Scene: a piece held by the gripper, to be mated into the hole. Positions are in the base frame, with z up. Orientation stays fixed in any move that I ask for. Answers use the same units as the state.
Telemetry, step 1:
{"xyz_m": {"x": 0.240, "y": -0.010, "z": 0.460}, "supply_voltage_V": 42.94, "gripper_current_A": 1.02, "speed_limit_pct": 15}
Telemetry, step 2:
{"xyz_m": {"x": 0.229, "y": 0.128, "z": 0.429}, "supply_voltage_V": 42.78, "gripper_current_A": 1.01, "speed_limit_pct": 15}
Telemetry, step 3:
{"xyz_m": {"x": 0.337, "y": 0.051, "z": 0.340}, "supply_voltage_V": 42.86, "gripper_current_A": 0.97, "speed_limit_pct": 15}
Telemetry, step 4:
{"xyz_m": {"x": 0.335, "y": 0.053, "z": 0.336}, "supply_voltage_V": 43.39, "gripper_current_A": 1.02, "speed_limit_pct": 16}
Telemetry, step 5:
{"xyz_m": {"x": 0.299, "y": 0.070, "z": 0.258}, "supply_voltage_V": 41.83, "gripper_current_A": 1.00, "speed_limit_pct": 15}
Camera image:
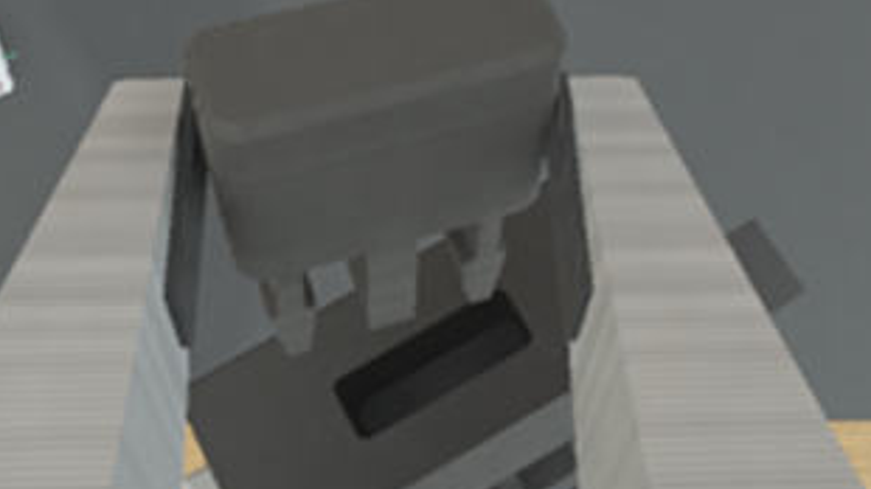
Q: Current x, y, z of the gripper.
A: {"x": 0.299, "y": 0.070, "z": 0.258}

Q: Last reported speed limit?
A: 15%

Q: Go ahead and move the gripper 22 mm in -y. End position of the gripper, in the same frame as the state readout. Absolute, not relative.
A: {"x": 0.299, "y": 0.048, "z": 0.258}

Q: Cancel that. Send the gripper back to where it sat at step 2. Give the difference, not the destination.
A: {"x": -0.070, "y": 0.058, "z": 0.171}
